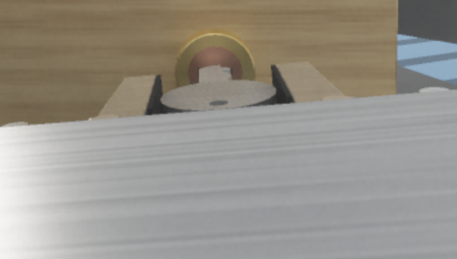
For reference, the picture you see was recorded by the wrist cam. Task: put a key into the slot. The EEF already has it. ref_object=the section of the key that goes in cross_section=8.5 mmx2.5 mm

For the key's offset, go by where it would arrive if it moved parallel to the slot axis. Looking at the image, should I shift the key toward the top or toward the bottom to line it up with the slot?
Shift it toward the bottom of the image.
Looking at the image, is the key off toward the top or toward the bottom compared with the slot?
It's off toward the top of the image.
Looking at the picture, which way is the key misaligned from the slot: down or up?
Up
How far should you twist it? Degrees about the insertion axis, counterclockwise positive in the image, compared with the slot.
-5
